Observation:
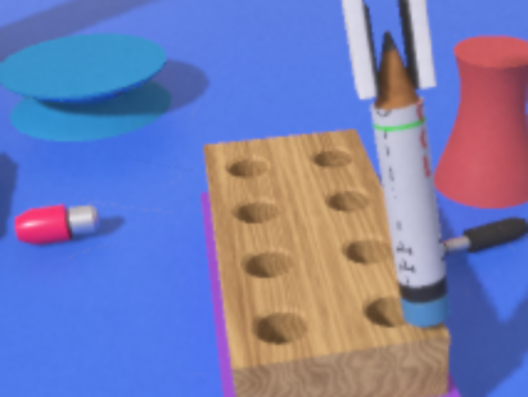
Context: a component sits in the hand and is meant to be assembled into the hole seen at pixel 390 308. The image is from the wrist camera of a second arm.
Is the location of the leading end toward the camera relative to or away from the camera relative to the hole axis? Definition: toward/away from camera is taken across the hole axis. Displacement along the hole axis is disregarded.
toward

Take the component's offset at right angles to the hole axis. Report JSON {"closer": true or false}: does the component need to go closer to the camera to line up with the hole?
{"closer": false}
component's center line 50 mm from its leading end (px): [407, 176]
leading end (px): [427, 316]
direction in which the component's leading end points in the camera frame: [0.14, 0.89, 0.44]
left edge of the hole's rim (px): [365, 308]
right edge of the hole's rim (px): [416, 308]

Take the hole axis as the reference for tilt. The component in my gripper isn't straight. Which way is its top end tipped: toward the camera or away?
Away from the camera.
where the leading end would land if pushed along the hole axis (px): [427, 322]
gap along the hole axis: 2.6 mm
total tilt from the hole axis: 12°
